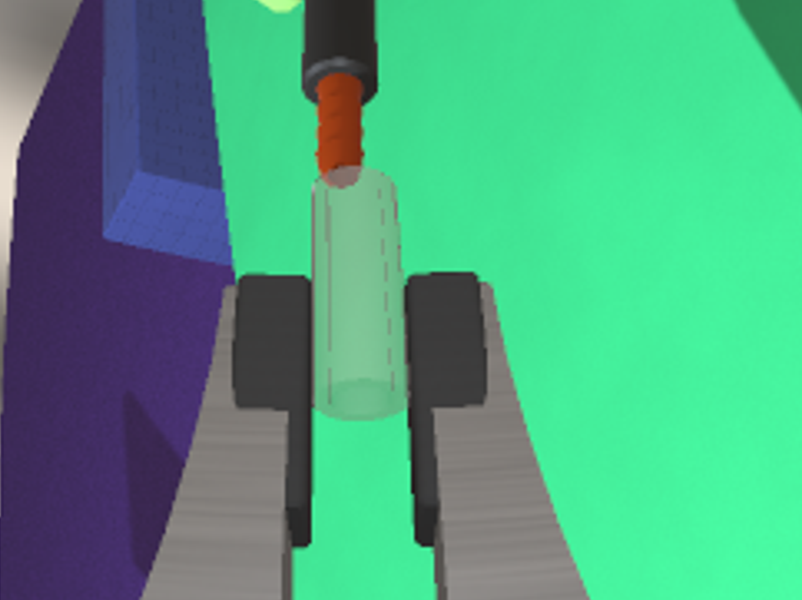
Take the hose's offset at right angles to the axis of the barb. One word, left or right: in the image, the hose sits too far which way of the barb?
right
